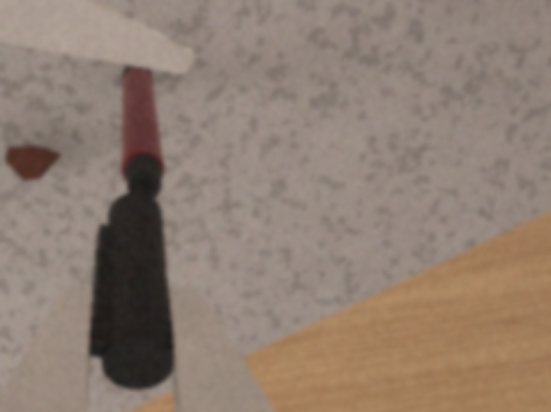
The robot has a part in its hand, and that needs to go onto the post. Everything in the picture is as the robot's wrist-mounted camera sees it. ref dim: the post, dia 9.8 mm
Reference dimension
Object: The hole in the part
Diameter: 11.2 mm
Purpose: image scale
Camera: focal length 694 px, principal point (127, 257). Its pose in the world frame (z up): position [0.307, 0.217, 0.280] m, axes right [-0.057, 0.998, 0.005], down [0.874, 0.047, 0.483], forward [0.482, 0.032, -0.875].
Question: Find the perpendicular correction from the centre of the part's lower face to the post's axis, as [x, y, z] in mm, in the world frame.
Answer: [-1.2, 2.5, 0.0]
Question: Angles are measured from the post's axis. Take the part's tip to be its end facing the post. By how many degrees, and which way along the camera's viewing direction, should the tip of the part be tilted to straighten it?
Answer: 7° away from the camera
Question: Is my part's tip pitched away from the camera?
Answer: No.
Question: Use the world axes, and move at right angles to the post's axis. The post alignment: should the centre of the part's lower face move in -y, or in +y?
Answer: +y
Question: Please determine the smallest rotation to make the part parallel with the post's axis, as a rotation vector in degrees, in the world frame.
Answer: [0, -7, 0]
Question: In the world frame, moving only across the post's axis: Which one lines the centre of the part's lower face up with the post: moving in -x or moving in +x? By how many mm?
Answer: -x, 1.2 mm
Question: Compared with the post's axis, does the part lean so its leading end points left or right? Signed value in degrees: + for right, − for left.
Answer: 1
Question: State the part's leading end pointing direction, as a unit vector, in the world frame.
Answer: [-0.13, 0.00, -0.99]
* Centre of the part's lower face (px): (135, 215)
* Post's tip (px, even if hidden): (144, 199)
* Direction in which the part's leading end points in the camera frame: [0.00, -0.59, 0.81]
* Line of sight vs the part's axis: 33 deg
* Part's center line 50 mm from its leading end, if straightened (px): (139, 334)
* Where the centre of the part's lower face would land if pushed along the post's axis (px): (134, 203)
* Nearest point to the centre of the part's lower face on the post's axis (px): (145, 211)
